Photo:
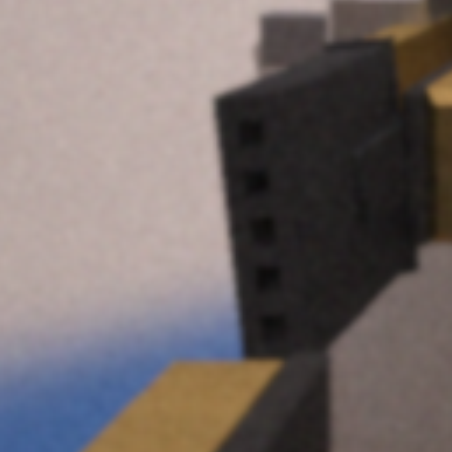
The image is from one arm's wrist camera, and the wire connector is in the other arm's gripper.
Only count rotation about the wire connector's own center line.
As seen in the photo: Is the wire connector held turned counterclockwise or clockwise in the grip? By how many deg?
Counterclockwise, 5.8 degrees
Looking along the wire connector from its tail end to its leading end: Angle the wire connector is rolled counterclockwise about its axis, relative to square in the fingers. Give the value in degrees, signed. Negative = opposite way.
-5.8
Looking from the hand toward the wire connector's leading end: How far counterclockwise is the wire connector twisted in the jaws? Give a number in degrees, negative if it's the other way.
-5.8
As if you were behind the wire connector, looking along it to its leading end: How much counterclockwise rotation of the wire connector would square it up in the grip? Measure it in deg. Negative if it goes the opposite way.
5.8
